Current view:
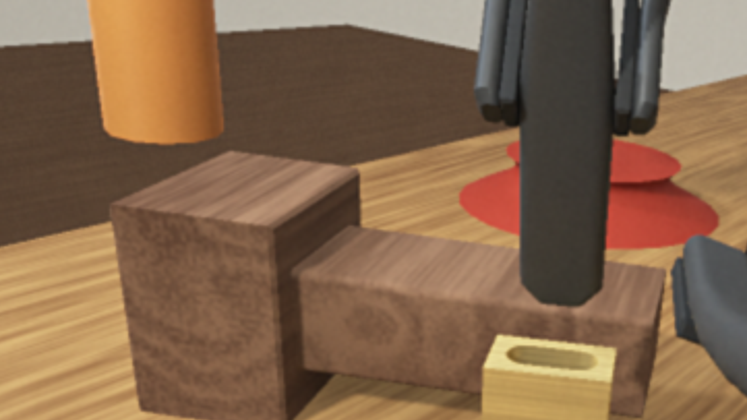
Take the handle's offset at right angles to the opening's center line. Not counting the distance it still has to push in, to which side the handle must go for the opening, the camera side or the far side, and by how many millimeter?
To the camera side, 5.9 mm.

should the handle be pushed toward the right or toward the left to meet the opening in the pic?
toward the left

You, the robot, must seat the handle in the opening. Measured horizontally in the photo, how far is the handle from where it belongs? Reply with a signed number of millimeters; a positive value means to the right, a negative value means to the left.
+0.8 mm

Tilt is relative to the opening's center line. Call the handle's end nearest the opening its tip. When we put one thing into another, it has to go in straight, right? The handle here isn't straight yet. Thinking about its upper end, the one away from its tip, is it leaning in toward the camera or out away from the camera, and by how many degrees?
In toward the camera, 16 degrees.

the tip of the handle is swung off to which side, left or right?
right
